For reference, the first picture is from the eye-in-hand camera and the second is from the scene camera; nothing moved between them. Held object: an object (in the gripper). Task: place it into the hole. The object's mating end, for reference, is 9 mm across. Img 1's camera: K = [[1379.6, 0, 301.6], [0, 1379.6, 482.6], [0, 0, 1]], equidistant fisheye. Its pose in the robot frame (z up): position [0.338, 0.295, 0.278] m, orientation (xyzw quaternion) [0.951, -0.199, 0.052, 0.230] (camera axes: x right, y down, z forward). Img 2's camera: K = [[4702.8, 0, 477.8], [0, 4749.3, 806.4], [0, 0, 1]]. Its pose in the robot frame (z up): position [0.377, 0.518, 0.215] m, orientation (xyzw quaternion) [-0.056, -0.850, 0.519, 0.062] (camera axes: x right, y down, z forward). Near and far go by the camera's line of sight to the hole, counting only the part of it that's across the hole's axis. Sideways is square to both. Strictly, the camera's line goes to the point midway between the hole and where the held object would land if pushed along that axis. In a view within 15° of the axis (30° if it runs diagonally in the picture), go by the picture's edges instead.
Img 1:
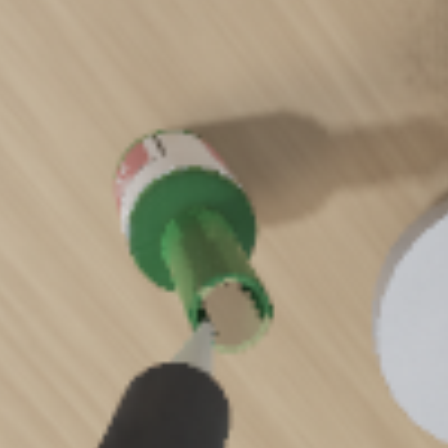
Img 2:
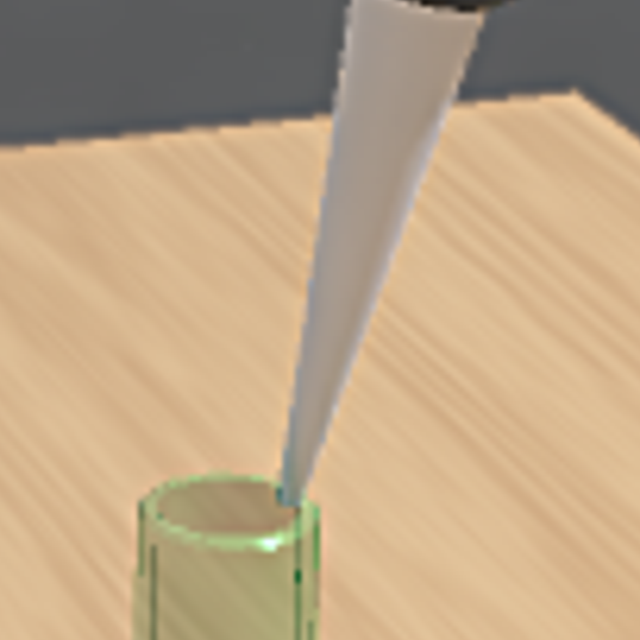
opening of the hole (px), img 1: x=231, y=314
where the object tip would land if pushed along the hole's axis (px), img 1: x=205, y=326
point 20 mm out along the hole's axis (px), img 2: x=236, y=224
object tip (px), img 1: x=205, y=326
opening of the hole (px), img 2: x=228, y=507
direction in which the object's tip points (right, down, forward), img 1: [0.02, -0.37, 0.93]
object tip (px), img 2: x=289, y=500
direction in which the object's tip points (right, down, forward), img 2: [-0.24, 0.81, 0.53]
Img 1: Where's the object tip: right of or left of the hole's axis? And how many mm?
left, 4.1 mm
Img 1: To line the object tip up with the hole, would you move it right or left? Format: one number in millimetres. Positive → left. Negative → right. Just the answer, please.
-4.1
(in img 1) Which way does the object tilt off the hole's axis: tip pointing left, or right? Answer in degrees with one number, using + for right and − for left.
10
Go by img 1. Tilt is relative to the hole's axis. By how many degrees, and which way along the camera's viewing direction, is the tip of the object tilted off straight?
8° away from the camera
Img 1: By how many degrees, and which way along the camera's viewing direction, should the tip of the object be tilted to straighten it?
8° toward the camera
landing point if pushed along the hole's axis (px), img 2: x=289, y=505
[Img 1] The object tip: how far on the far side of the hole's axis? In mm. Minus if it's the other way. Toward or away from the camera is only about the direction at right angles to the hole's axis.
0.0
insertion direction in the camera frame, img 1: [-0.19, -0.42, 0.89]
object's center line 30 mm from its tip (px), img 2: x=392, y=103
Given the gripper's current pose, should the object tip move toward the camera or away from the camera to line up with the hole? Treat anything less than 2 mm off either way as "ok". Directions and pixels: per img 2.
ok
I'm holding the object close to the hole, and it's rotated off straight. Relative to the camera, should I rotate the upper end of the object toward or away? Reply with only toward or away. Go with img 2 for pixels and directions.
away
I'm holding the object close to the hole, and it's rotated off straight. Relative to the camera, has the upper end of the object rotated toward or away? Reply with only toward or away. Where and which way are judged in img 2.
toward
